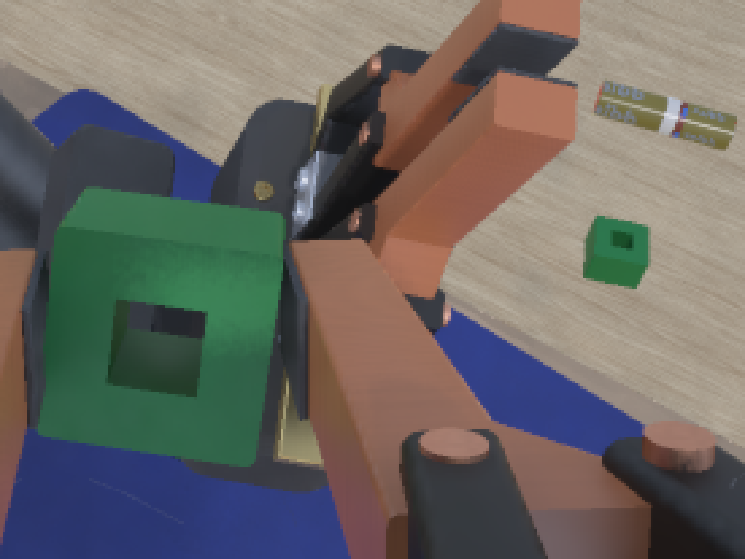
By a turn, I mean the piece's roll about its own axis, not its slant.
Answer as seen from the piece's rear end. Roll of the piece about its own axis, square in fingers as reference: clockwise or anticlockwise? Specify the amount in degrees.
8 degrees clockwise
